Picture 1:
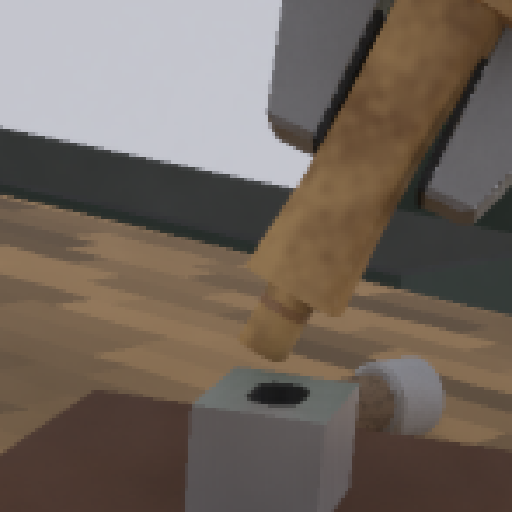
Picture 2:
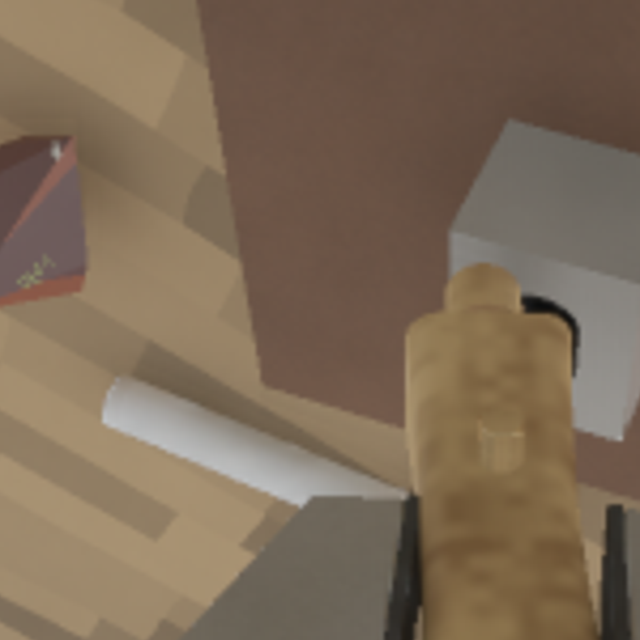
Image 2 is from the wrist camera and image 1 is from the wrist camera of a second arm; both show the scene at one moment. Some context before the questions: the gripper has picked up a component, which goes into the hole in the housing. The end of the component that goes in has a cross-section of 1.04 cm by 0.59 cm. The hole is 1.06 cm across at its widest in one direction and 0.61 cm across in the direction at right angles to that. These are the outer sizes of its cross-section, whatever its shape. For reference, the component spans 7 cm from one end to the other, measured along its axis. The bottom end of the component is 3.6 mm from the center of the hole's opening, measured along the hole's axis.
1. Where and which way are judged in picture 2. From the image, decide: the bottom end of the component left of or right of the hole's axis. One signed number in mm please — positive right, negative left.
-5
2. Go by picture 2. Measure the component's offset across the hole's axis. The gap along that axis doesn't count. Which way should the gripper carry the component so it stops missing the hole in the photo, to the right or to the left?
It should carry it to the right.
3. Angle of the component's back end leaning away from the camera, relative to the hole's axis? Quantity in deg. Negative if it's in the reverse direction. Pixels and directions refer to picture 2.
-17
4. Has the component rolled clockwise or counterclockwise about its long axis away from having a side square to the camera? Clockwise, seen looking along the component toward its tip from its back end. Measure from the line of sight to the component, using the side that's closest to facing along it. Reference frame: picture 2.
clockwise
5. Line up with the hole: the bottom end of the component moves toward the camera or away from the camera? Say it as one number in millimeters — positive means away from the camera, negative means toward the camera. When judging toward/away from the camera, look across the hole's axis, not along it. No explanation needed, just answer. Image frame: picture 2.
5
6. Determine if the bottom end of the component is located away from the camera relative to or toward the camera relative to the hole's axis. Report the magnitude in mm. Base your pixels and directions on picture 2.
toward, 5 mm
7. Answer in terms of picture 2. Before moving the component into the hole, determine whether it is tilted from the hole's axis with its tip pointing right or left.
left
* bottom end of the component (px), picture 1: (261, 350)
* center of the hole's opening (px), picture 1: (278, 393)
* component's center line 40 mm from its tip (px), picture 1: (424, 60)
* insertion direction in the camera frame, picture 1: [-0.09, 0.93, 0.34]
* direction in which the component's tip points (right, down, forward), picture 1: [-0.50, 0.84, 0.21]
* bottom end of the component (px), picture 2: (481, 312)
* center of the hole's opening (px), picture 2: (539, 341)
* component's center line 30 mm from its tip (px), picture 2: (501, 592)
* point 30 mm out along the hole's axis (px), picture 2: (405, 631)
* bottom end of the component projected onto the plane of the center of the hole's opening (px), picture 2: (497, 281)
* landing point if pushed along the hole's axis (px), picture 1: (259, 378)
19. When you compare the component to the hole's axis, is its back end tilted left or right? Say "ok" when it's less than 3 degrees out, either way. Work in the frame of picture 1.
right
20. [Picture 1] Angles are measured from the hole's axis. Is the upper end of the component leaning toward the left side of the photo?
No
